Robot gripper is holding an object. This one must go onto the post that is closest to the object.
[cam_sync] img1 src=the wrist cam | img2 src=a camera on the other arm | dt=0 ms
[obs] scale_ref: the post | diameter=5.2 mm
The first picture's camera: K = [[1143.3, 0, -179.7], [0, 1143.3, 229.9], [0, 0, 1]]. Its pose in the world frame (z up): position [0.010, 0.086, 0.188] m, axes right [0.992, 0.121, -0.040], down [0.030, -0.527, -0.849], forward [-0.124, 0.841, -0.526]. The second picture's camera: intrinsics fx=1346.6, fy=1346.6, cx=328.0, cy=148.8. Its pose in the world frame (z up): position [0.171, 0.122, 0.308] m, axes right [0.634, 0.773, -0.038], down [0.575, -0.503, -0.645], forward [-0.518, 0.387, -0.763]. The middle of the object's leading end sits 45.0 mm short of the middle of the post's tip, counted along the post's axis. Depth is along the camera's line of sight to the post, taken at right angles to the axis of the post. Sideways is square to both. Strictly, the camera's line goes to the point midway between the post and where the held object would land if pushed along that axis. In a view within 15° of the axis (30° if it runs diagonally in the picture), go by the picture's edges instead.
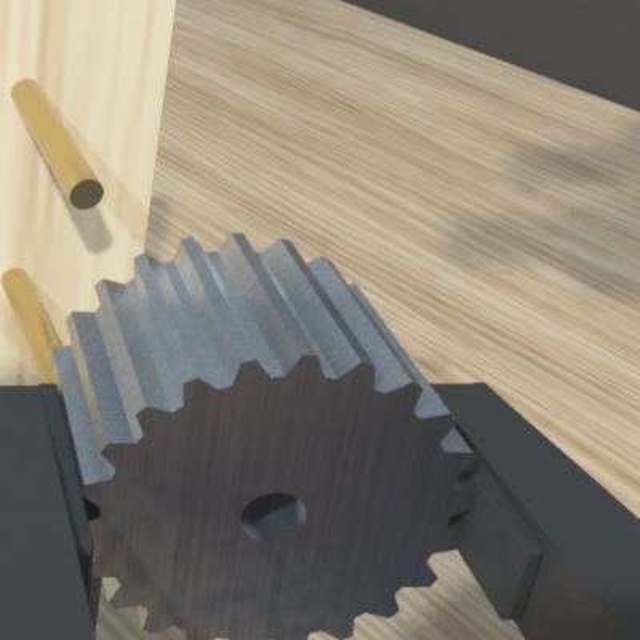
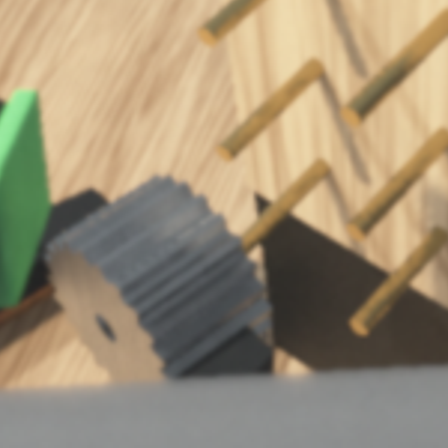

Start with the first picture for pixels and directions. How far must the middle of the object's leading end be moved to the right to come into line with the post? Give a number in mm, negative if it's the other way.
-1.4
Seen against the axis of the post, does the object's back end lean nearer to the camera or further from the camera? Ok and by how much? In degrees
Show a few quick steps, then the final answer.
If it were straight, the object would be seen about 45° from end-on
It's seen about 37° from end-on
Its back end leans 45 - 37 = 8° nearer to the camera, so its leading end points further from the camera
Final answer: 8° nearer
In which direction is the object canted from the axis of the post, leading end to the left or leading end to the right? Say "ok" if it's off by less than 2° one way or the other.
right
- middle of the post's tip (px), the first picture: (86, 194)
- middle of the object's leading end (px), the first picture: (211, 376)
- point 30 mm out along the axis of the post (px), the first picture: (157, 312)
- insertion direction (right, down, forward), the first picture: [-0.10, -0.52, 0.85]
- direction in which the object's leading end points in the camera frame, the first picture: [0.05, -0.46, 0.89]
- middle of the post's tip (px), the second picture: (350, 117)
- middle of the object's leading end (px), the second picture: (206, 258)
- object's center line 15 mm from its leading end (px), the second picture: (143, 302)
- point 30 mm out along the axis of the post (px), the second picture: (256, 211)
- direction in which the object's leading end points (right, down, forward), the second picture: [0.72, -0.49, 0.48]
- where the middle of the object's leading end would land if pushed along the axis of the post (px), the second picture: (352, 113)
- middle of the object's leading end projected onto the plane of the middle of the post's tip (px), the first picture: (91, 184)
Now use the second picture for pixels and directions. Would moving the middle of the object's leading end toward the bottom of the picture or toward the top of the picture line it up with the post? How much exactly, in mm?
0.3 mm down
